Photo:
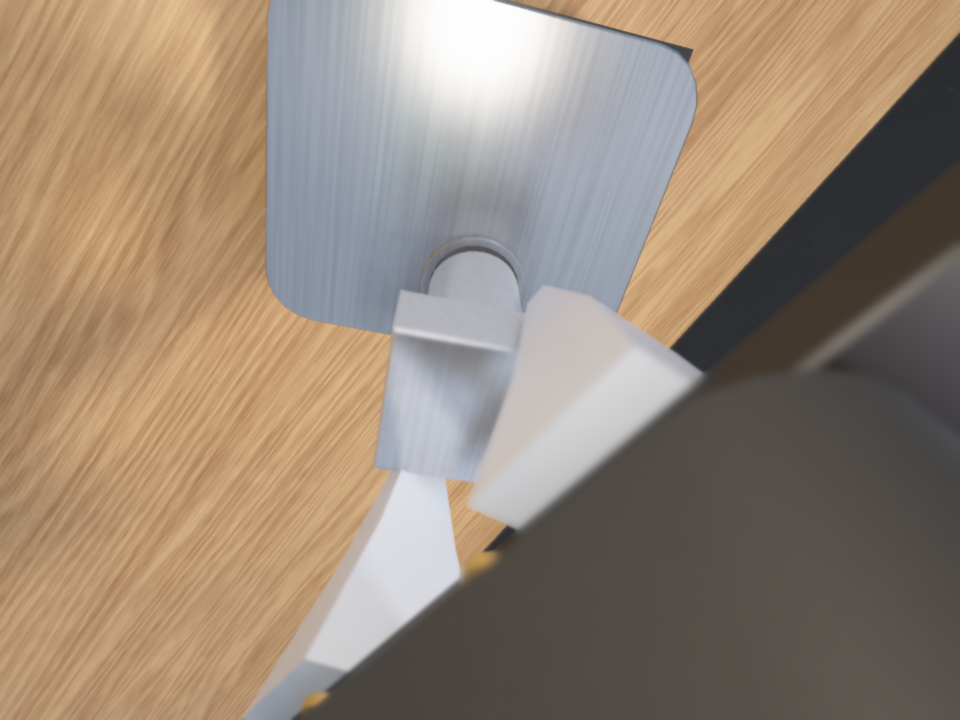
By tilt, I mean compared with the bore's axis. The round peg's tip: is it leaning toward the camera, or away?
toward

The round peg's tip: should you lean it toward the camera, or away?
away
